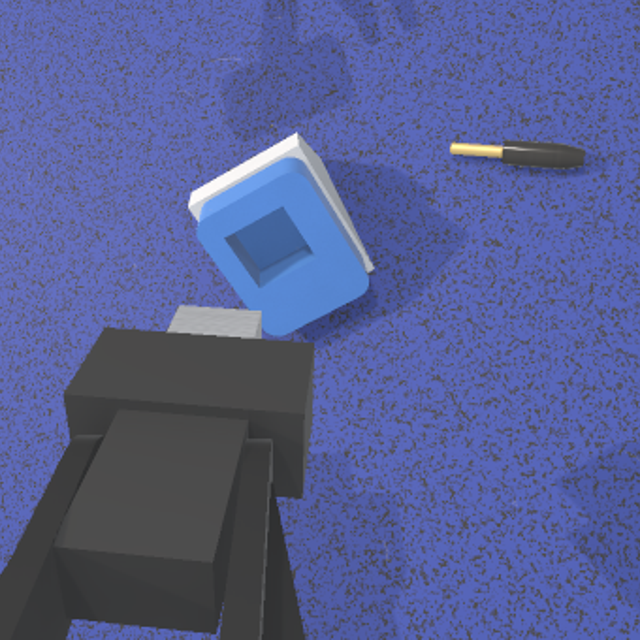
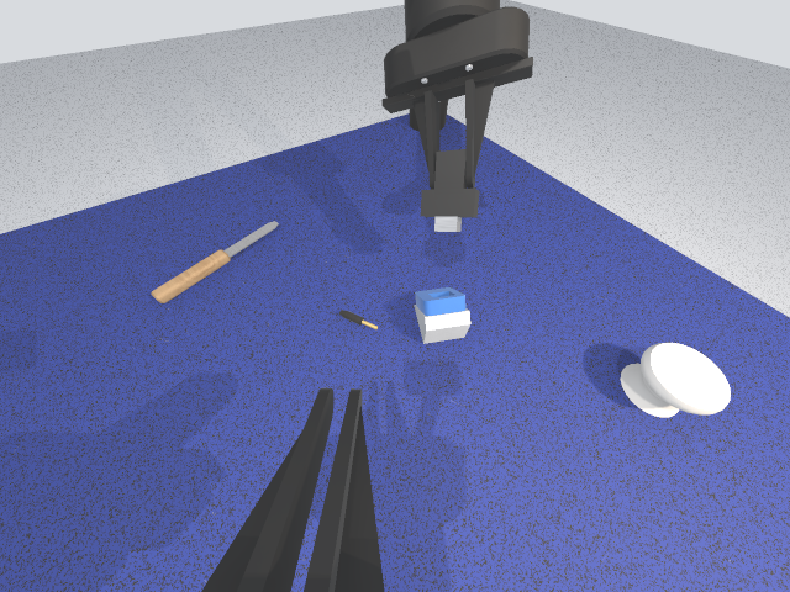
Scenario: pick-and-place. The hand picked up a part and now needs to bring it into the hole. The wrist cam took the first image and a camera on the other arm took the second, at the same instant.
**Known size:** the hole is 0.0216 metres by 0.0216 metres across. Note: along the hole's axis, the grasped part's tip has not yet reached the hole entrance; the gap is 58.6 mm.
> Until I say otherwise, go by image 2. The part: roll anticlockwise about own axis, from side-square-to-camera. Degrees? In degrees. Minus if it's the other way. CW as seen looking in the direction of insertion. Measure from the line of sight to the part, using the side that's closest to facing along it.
-13
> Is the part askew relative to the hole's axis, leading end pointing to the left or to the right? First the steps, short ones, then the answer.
Leading end at (447, 231)
50 mm back along its center line: (452, 171)
If it were straight, that would be at (443, 172)
The difference has a component of 8.9 px to the right
At about 1.2 px/mm, that's 8.9 / 1.2 = 7.4 mm
Its back end leans asin(7.4 / 50) = 9° that way, so its leading end points to the left
=> left
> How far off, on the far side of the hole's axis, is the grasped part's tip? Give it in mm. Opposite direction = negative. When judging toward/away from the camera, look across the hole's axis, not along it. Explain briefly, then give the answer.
Image 2: leading end at (447, 231), hole at (441, 294)
Image 1: leading end at (222, 340), hole at (270, 248)
Let g be the gap along the axis, d the offset away from image 2's camera, and s the offset to the right in image 2
s ≈ 10.1 mm
In image 2 it looks 55.5 mm out along the axis: 0.98 g + 0.21 d = 55.5
In image 1 it looks 21.7 mm out along the axis: 0.46 g + 0.86 d + 0.21 s = 21.7
Solving: g = 58.5 mm, d = -8.5 mm
=> -8.5
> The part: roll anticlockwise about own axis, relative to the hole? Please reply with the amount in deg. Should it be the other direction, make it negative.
-31
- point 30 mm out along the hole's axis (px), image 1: (271, 297)
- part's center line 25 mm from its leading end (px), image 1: (197, 412)
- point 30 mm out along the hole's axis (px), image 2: (439, 263)
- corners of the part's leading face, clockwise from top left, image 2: (435, 231), (440, 231), (460, 232), (455, 232)
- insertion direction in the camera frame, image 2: [0.12, 0.97, 0.20]
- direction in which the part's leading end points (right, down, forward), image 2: [-0.03, 0.97, 0.24]
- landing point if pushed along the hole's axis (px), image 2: (452, 295)
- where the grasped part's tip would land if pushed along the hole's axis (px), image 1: (233, 233)
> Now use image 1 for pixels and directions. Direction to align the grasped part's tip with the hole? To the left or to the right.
right
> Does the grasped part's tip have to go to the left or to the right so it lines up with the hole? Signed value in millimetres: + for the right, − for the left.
12.1
